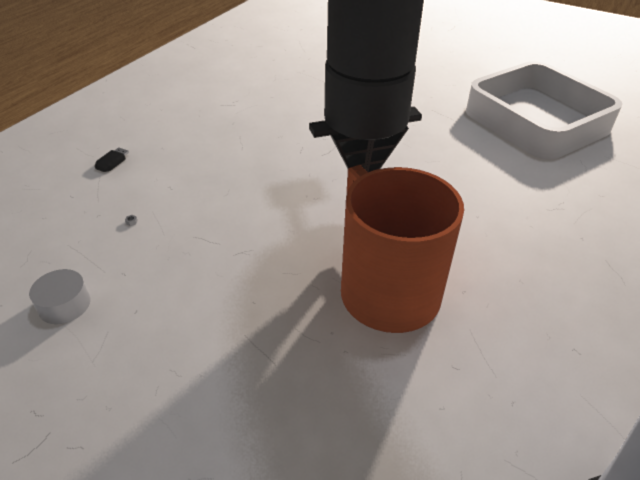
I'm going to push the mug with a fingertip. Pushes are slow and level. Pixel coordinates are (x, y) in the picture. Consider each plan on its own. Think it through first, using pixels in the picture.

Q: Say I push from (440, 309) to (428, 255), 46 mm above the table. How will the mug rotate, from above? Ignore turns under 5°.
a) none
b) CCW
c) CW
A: Center of mass: (392, 252)
Looking along the push, its line passes 27 mm right of the center of mass.
Pushing on the right turns it counterclockwise.
Answer: b

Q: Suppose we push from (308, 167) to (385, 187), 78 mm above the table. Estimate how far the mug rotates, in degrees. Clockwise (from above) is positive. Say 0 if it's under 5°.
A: Center of mass: (392, 252)
Looking along the push, its line passes 30 mm left of the center of mass.
Pushing on the left turns it clockwise.
Answer: 24
